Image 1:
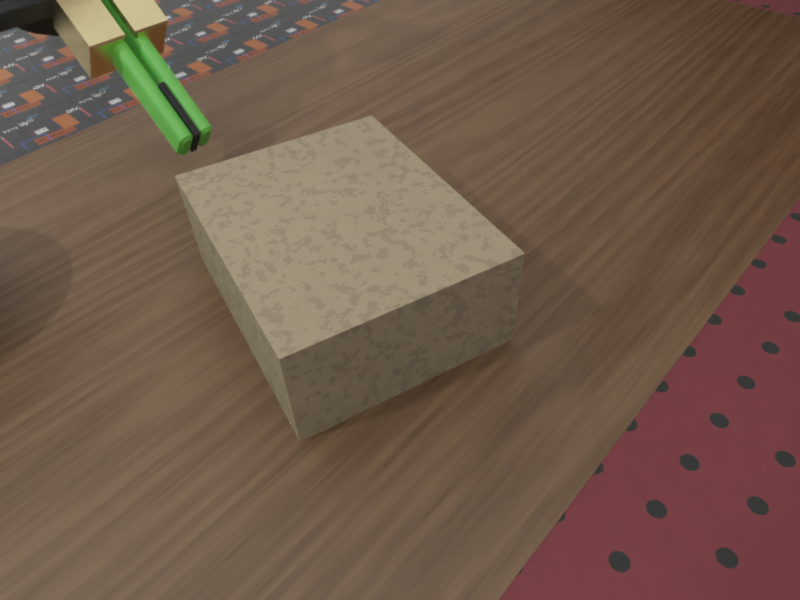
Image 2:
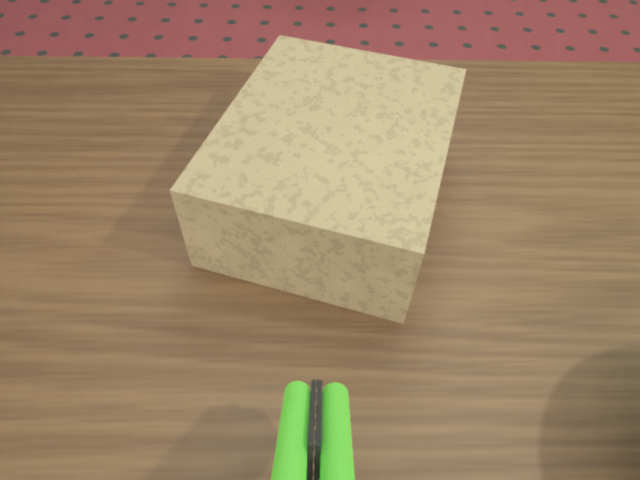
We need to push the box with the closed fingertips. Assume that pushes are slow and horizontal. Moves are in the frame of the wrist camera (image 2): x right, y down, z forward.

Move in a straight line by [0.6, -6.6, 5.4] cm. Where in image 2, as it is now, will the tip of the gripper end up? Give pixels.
[331, 197]

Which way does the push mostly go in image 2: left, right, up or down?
up

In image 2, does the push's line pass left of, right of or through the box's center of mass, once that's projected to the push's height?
Through it

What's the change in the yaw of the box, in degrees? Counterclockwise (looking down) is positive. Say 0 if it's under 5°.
0

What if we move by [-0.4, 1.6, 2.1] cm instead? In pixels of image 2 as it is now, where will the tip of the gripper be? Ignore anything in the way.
[303, 431]
